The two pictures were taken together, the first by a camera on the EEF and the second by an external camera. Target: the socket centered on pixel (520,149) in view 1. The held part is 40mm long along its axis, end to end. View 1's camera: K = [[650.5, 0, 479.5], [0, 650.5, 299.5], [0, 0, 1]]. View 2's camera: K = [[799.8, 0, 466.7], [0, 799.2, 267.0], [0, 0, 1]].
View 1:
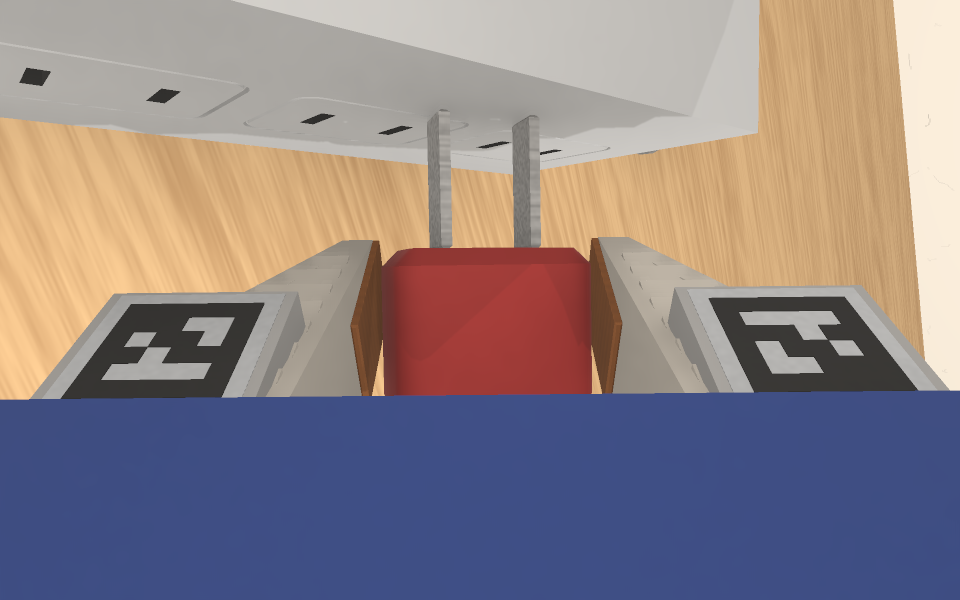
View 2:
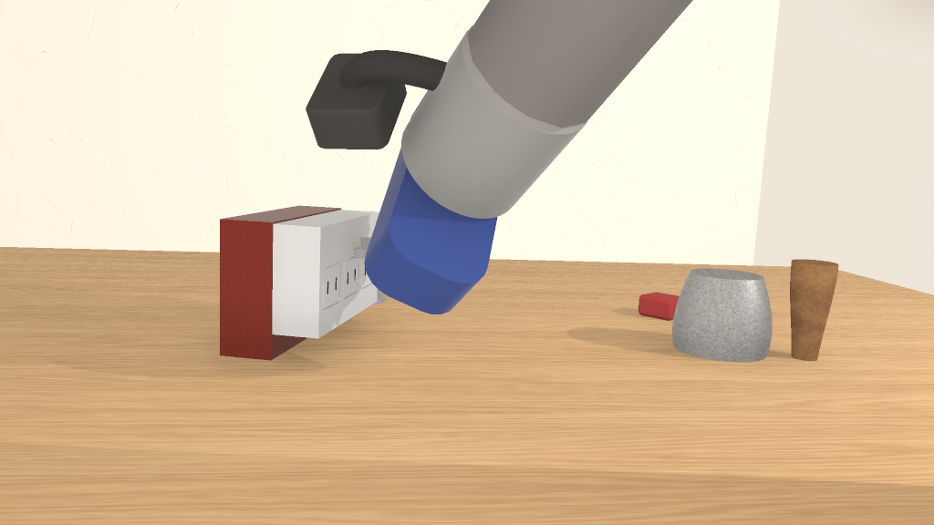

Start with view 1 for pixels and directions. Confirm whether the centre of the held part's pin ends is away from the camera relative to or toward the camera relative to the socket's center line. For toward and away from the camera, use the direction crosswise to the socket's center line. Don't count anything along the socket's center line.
Toward
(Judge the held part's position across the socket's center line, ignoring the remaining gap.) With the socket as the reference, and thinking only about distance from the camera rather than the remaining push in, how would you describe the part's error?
Closer to the camera than the target
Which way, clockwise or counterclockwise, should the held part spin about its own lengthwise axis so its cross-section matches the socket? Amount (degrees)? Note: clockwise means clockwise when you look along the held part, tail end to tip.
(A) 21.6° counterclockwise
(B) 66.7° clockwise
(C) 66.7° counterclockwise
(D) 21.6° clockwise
D
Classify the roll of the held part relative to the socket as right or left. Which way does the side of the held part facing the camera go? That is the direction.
Left
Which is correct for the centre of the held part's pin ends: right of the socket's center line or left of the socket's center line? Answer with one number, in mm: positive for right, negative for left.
-5.8
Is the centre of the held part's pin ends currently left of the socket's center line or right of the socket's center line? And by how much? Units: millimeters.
5.8 mm left
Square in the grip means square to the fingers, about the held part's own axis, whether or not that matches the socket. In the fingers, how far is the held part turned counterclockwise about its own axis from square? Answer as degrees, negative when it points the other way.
-19.1
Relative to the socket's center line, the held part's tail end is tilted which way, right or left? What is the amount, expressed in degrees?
0.3° right
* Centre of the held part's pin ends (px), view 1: [482, 117]
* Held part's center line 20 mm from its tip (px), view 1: [485, 262]
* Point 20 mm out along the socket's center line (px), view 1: [521, 261]
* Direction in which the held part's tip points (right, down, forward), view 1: [-0.02, -1.00, -0.04]
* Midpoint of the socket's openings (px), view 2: [368, 268]
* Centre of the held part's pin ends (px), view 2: [358, 247]
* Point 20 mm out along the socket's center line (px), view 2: [400, 270]
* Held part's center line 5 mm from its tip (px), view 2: [366, 248]
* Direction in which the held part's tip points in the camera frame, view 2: [-0.98, -0.06, 0.17]
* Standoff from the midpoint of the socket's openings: 0.2 mm
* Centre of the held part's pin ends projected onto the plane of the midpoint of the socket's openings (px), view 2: [357, 247]
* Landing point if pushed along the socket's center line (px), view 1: [482, 115]
